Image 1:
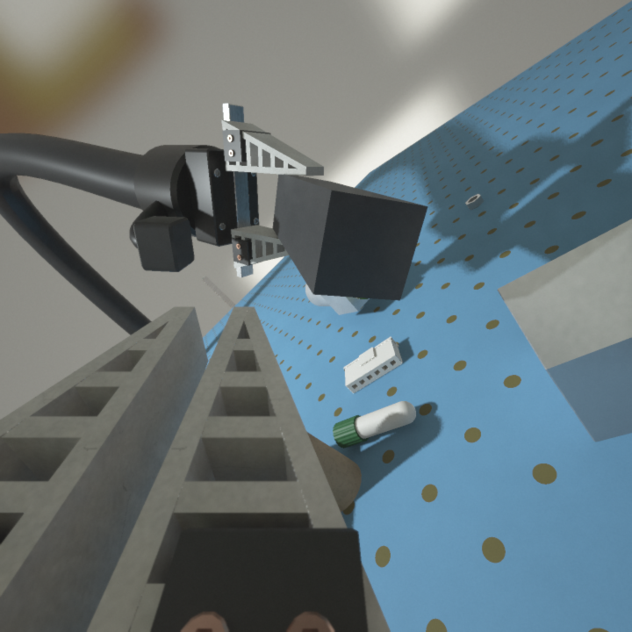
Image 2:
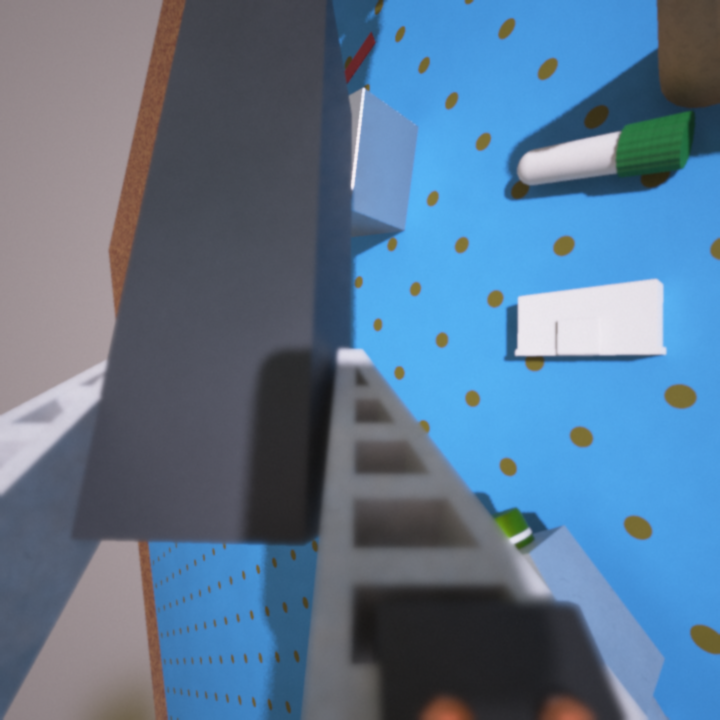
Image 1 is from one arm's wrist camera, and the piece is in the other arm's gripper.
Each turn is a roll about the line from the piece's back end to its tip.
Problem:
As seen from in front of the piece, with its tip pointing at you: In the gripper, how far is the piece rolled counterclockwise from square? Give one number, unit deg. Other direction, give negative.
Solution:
-8.1
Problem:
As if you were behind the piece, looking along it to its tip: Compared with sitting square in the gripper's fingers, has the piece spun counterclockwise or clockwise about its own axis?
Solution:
Counterclockwise
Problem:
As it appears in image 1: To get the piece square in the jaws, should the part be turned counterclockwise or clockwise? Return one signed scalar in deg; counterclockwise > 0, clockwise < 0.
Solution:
8.1
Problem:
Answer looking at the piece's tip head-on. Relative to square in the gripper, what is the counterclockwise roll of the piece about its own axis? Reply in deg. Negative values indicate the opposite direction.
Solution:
-8.1
